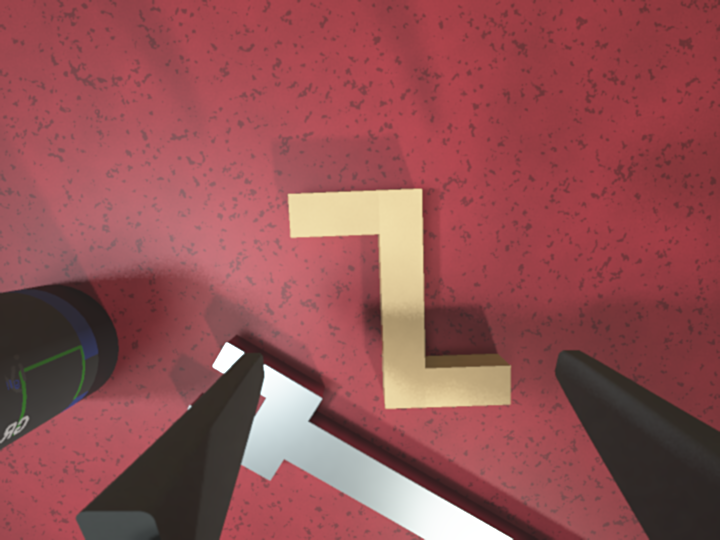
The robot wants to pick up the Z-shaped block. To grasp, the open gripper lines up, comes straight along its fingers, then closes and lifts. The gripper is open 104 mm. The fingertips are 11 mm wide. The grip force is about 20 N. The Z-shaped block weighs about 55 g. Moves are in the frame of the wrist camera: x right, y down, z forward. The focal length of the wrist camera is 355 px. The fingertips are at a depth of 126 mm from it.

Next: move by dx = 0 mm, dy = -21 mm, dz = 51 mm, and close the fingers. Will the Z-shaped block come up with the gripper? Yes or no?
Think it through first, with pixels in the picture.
Open fingertips: (291, 296) and (499, 294)
Their height above the table: 8 mm
Way in: clear.
The fingers overlap it by 11 mm from their tips.
Width at the pads: 19 mm
Once gripped, the pads press on it head-on.
Weight: about 55 g
Center of mass: (401, 299)
The pads can hold that.
Answer: Yes

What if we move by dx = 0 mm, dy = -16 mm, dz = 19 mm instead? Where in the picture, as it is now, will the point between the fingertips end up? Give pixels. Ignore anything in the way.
(403, 312)

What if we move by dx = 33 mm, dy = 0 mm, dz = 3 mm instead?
(499, 361)
